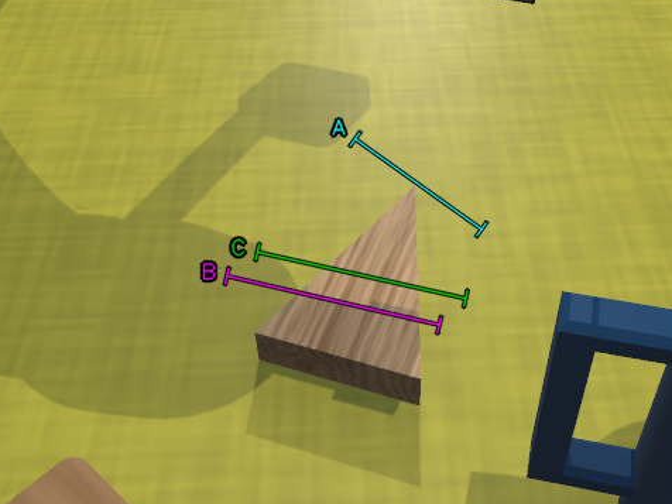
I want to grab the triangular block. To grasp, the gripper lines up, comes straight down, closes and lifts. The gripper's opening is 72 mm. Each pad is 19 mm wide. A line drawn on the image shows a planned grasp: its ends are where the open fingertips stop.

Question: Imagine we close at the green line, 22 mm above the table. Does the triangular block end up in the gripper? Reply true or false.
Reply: false
